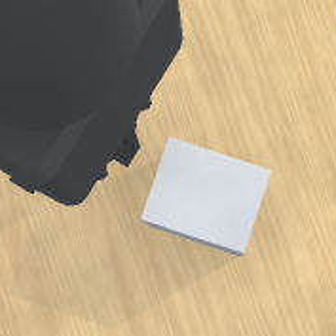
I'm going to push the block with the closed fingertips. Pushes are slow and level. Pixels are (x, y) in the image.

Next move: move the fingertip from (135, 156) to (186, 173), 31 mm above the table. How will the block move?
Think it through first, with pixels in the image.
In the image, it goes mostly right.
The center of mass is at (206, 199).
The push's line passes above the center of mass.
Pushing right, above the center of mass, turns it clockwise.
Answer: It slides, and turns clockwise by about 15° (seen from above).
